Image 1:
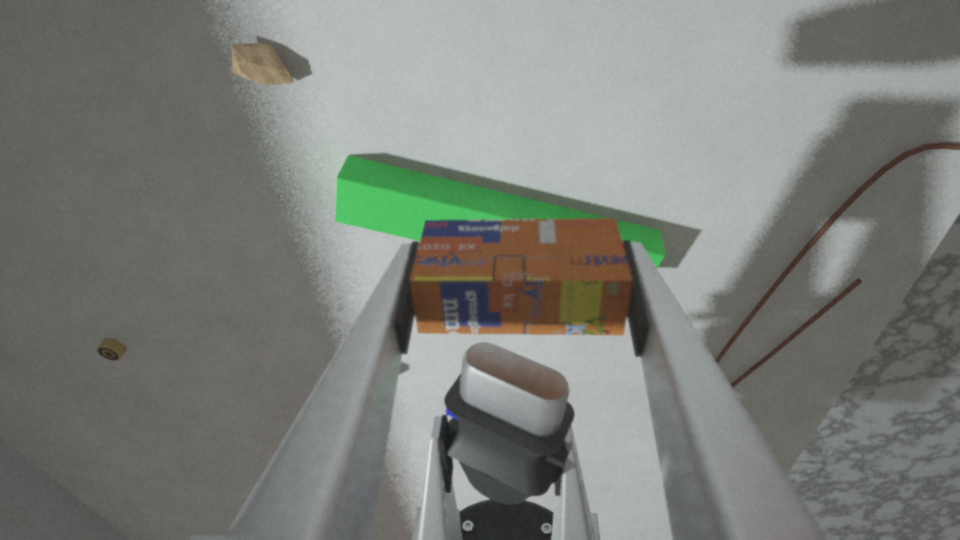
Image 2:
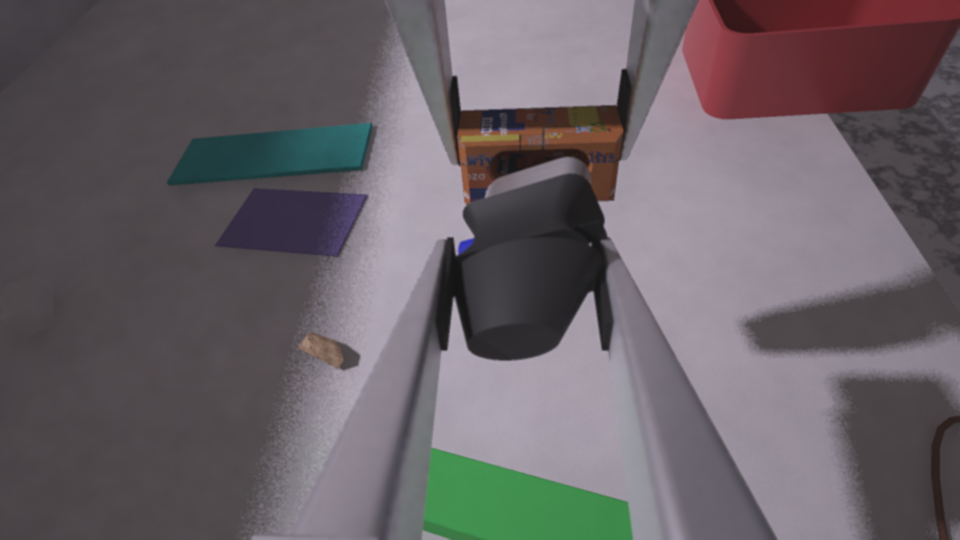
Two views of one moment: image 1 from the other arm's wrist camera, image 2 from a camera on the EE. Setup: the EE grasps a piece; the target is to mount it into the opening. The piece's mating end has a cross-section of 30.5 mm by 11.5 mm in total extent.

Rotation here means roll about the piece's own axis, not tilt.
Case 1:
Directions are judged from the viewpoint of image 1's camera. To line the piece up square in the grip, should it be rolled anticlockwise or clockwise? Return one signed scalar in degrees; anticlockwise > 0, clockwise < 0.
23
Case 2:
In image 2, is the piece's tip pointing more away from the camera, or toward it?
Away
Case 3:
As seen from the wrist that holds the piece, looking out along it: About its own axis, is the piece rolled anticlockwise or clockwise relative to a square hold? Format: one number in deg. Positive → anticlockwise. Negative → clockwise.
23
